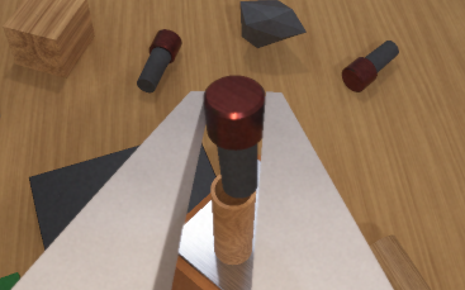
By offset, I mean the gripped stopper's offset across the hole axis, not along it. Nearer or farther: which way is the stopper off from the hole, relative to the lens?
Nearer

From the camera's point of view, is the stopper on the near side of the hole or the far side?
The near side.

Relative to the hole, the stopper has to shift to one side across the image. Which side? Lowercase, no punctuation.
left

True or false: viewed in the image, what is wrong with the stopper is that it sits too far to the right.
True

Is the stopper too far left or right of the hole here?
right

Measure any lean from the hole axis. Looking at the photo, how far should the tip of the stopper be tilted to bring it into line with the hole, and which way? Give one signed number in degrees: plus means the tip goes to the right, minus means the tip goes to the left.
-3°

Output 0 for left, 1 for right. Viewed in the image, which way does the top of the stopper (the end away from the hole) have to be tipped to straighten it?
1

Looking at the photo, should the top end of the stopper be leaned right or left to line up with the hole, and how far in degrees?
Right, 3°

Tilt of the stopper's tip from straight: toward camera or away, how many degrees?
Toward, 6°

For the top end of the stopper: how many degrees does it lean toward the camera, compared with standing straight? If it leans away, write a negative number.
-6°

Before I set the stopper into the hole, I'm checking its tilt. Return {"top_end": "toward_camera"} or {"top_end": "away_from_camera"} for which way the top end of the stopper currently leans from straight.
{"top_end": "away_from_camera"}
